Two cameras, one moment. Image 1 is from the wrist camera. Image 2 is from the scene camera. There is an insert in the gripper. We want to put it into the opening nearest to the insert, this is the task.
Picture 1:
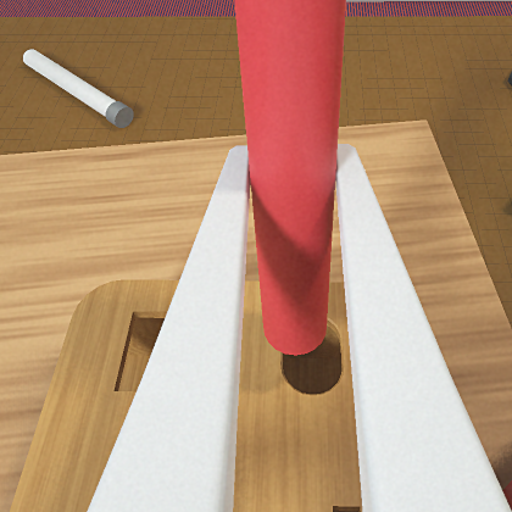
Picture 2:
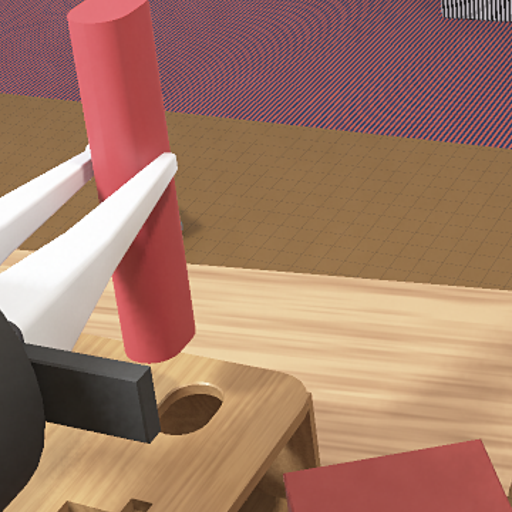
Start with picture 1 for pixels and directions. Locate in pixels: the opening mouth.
(312, 352)
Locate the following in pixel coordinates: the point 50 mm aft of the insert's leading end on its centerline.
(293, 196)
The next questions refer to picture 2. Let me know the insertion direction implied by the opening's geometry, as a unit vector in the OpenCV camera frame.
[0.14, 0.85, 0.51]
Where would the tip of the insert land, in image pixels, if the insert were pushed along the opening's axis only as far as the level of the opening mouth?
(172, 405)
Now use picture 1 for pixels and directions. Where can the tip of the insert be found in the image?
(294, 313)
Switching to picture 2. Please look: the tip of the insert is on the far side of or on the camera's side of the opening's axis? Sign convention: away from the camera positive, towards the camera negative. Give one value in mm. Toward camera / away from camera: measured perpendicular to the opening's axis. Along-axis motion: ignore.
2.9
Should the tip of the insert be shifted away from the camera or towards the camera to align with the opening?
Towards
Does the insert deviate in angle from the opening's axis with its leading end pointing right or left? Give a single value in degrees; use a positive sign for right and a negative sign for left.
-1
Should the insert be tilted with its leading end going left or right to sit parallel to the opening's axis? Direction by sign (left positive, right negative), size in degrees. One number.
-1
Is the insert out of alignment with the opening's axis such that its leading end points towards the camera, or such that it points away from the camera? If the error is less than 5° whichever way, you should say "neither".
neither
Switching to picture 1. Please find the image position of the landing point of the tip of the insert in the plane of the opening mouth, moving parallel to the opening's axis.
(295, 352)
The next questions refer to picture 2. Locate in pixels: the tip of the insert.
(160, 340)
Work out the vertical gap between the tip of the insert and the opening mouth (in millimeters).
24.7 mm
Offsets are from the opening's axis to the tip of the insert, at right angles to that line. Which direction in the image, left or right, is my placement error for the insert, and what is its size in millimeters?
Left, 4.4 mm
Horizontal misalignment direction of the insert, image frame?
left
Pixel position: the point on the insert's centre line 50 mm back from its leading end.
(137, 194)
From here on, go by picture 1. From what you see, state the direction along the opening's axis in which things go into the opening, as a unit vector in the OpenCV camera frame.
[0.03, 0.70, 0.72]
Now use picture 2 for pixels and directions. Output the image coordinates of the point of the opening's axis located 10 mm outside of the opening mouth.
(182, 382)
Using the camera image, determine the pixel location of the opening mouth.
(187, 407)
